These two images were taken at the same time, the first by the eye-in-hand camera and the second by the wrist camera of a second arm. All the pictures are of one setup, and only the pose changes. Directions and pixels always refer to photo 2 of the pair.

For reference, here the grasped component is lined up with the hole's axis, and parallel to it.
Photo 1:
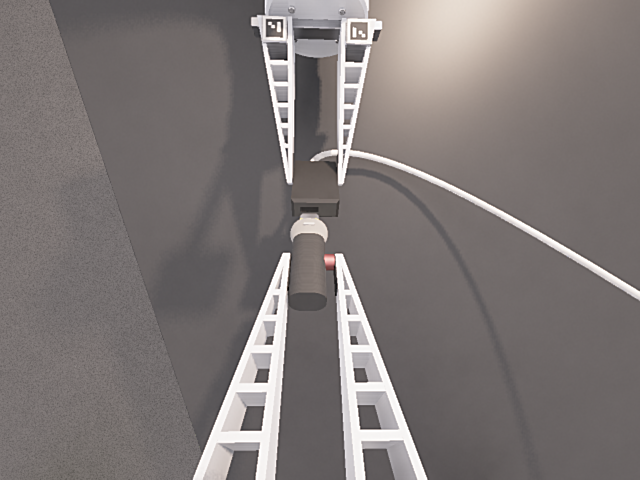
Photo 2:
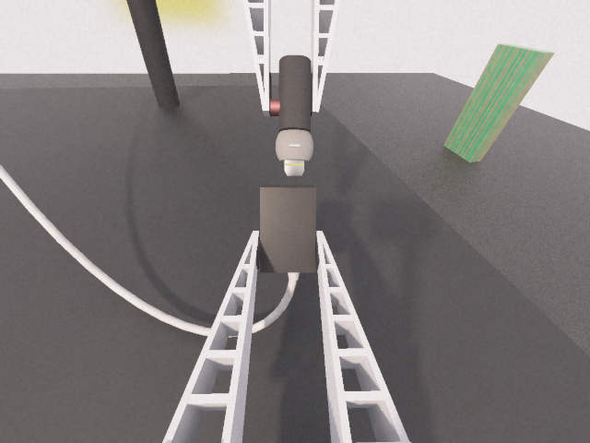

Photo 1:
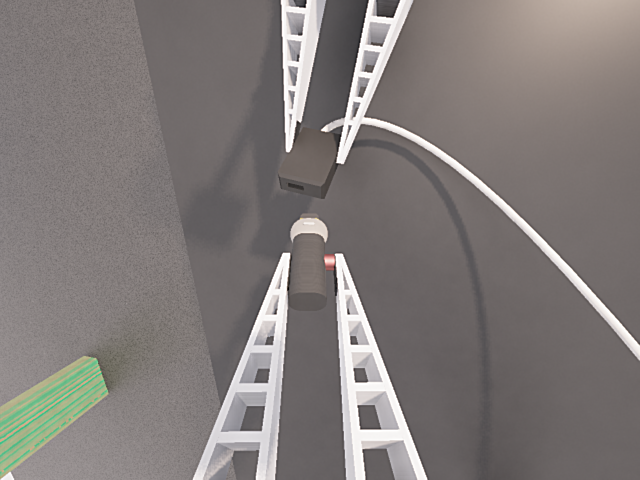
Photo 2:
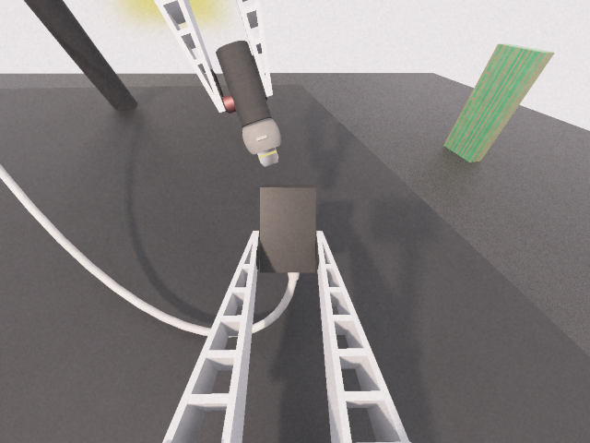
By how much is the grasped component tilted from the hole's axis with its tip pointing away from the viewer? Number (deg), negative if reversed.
13
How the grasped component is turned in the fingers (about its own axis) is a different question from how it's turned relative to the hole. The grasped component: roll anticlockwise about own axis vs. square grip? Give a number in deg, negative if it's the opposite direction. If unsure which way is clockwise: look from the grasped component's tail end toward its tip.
0
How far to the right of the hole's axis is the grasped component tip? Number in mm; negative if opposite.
-14.2
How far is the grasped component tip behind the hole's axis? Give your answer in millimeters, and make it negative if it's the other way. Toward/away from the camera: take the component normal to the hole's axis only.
8.4
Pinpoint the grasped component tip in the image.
[271, 164]
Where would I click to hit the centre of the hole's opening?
[294, 185]
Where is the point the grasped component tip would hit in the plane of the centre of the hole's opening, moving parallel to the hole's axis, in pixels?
[271, 186]

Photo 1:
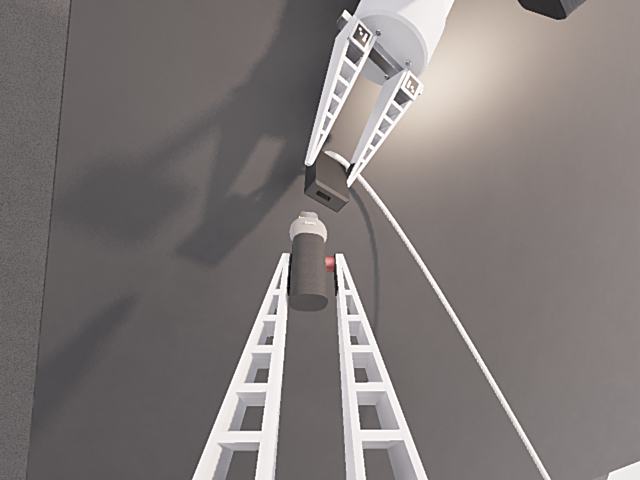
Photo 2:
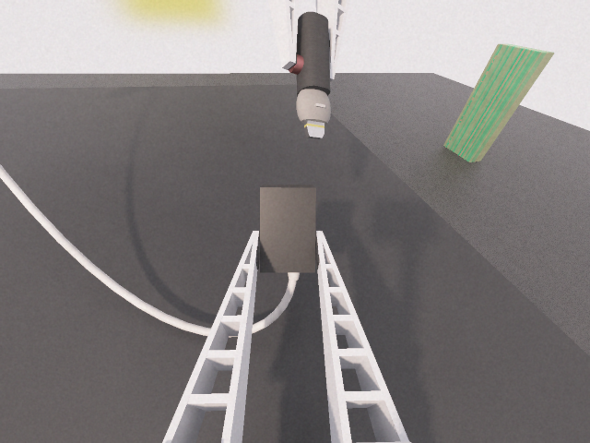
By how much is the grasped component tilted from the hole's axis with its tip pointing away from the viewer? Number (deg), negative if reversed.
0
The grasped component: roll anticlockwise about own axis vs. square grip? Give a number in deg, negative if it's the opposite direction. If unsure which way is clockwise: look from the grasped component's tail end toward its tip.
-8
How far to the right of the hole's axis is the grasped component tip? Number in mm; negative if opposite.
12.0
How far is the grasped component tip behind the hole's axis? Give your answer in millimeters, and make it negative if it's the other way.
1.2
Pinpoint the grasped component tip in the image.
[314, 137]
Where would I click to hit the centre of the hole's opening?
[294, 185]
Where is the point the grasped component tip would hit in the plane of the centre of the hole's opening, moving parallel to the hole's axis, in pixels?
[314, 185]

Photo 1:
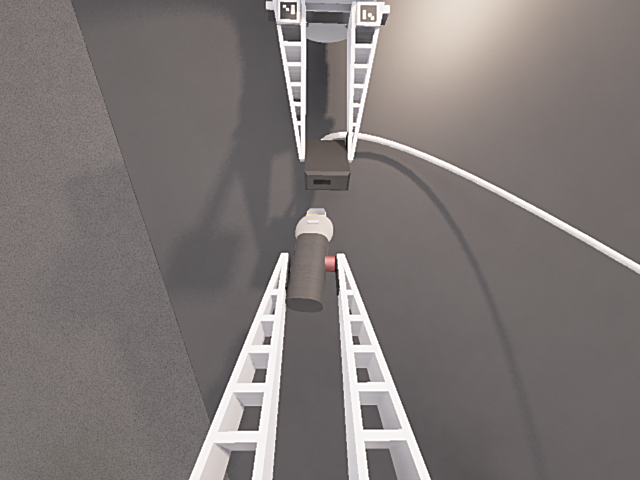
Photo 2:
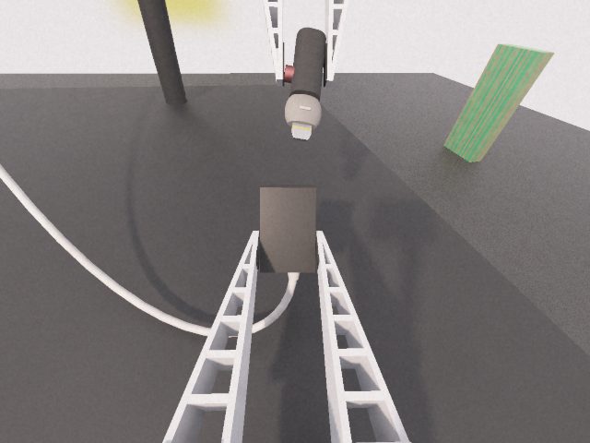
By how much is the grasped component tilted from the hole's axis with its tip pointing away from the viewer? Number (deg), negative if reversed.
-8
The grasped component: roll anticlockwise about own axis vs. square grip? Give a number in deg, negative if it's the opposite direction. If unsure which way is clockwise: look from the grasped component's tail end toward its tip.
7
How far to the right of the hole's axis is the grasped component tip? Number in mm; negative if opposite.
3.4
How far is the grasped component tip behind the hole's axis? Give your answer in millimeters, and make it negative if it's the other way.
2.8
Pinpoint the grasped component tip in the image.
[300, 139]
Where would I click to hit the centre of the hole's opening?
[294, 185]
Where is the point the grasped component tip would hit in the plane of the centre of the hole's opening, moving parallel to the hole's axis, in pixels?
[299, 186]

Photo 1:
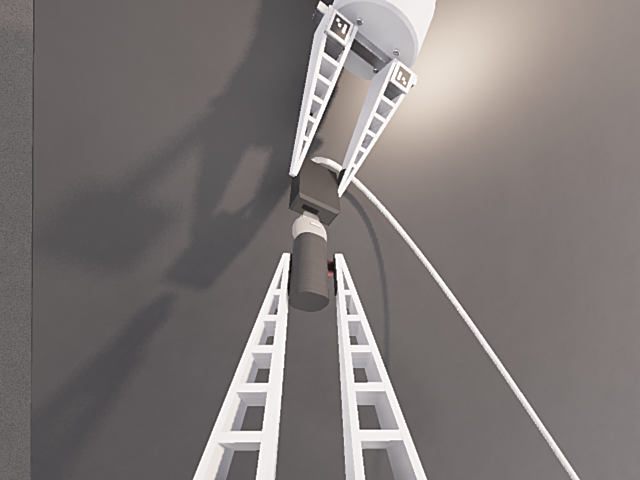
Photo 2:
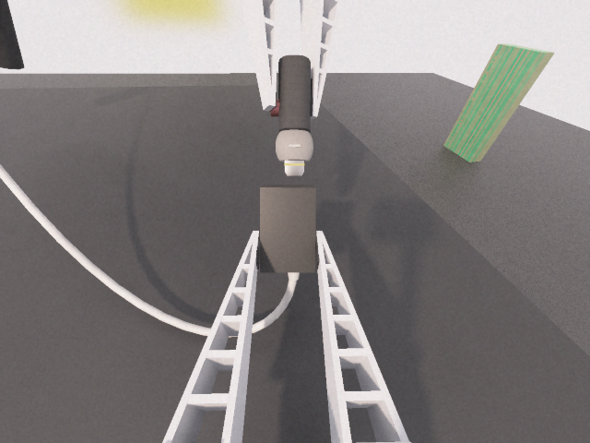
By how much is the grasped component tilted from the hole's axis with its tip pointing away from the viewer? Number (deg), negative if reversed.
0
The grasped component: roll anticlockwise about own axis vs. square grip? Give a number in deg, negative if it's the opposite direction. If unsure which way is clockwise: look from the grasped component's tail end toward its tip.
-29
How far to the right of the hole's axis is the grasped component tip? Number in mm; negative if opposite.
0.1
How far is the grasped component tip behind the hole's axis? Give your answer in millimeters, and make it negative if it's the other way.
0.0
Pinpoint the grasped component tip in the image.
[294, 176]
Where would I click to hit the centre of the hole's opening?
[294, 185]
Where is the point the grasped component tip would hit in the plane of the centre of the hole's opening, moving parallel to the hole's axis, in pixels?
[294, 185]

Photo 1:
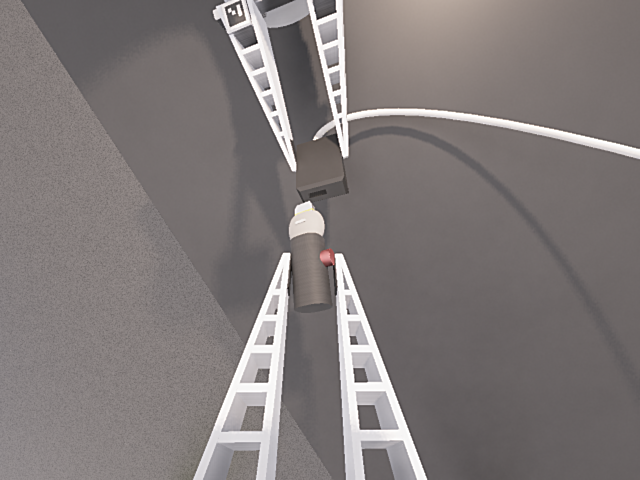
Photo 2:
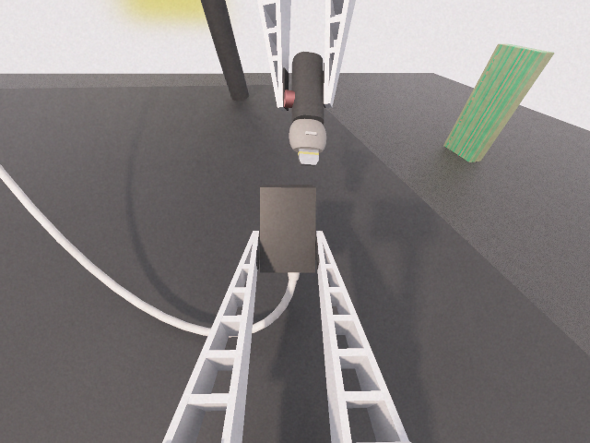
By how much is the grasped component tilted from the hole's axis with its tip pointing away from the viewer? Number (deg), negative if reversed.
-10
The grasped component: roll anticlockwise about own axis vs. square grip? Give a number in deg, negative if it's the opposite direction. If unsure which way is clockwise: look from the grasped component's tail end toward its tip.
27
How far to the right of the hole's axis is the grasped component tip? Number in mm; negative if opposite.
8.1
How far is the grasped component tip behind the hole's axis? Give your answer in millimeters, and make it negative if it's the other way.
-3.7
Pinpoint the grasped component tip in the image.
[308, 165]
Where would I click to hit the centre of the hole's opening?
[294, 185]
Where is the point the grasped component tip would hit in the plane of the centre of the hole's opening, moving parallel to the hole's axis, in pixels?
[308, 184]
